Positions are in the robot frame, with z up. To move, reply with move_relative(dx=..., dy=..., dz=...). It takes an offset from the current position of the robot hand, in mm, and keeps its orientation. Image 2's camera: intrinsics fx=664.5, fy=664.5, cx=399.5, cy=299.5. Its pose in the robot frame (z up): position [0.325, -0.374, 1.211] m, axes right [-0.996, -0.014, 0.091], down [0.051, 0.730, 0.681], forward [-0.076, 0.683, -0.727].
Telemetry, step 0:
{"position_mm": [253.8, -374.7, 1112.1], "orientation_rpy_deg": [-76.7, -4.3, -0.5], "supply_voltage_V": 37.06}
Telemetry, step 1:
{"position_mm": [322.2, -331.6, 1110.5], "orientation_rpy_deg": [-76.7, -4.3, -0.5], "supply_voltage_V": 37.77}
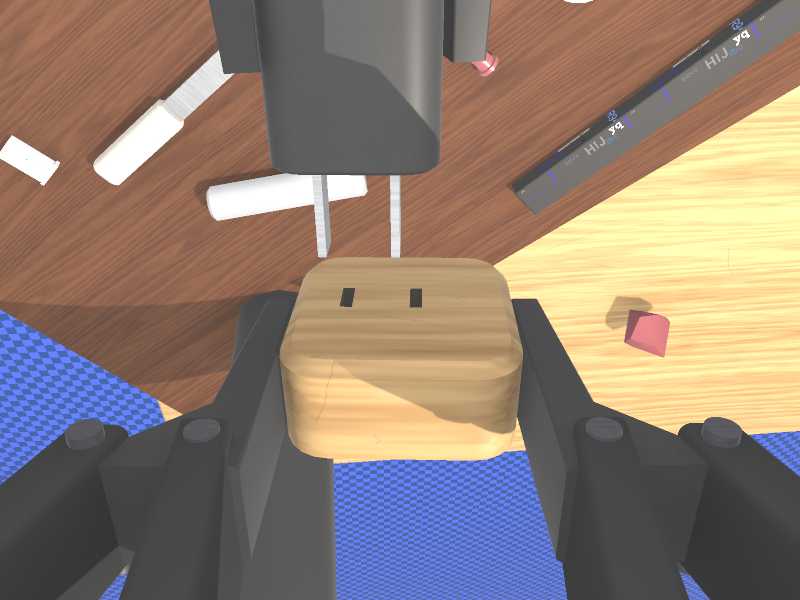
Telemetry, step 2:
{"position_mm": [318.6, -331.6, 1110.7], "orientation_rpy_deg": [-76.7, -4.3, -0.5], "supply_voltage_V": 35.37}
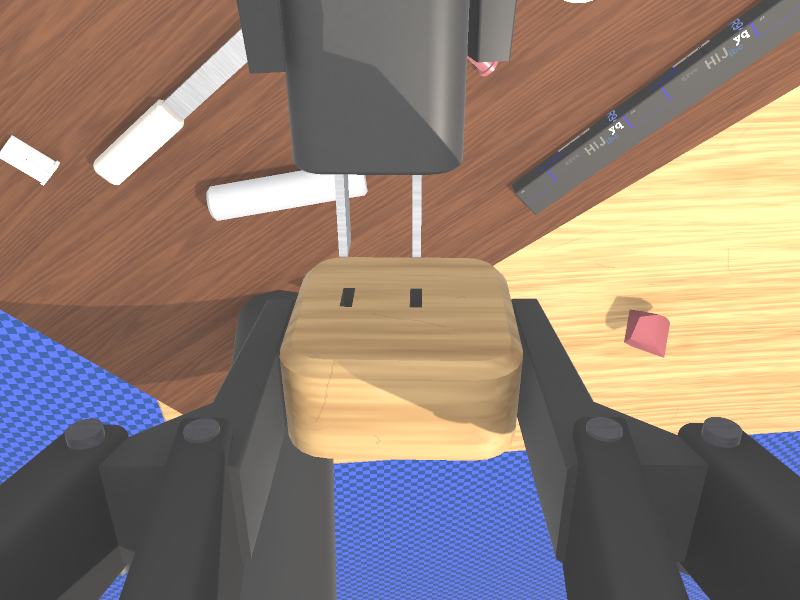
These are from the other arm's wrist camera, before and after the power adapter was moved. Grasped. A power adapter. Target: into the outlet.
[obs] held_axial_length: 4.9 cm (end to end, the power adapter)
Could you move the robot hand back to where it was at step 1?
move_relative(dx=3.6, dy=0.0, dz=-0.2)

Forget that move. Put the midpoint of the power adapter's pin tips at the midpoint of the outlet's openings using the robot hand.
move_relative(dx=0.0, dy=9.4, dz=2.1)

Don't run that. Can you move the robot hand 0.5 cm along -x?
move_relative(dx=-5.0, dy=0.0, dz=0.0)
